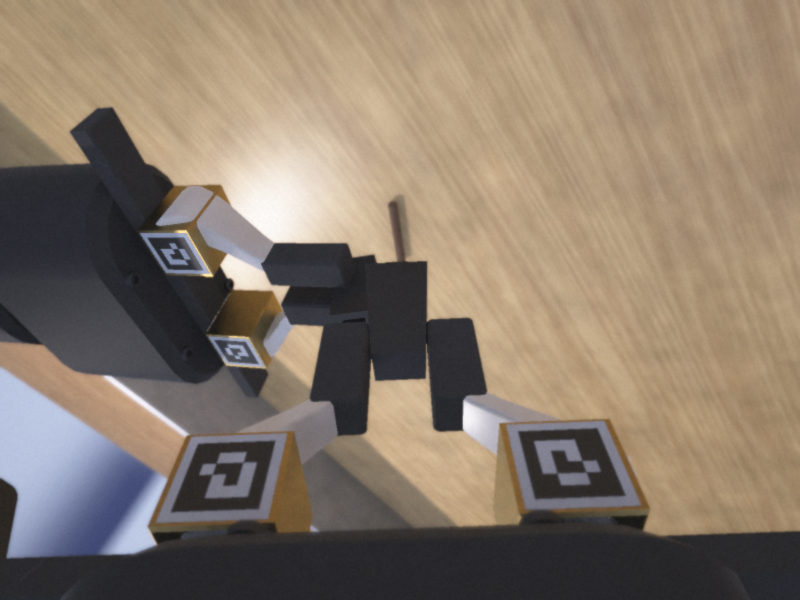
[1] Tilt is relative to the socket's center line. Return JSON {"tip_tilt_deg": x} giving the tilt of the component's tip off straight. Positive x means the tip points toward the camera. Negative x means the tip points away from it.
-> {"tip_tilt_deg": 6}
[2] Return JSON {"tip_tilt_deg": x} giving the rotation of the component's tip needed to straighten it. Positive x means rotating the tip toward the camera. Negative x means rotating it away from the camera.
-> {"tip_tilt_deg": -6}
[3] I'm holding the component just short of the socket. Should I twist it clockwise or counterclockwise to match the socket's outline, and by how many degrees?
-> Counterclockwise, 8 degrees.
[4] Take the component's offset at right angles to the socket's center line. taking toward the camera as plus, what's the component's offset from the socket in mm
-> +22.5 mm
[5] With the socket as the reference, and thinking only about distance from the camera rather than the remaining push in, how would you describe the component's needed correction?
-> Further from the camera
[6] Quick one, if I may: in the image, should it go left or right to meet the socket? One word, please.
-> left
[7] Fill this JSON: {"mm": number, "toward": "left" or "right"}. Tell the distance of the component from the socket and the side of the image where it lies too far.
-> {"mm": 10.9, "toward": "right"}
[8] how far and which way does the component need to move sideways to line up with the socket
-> 10.9 mm left
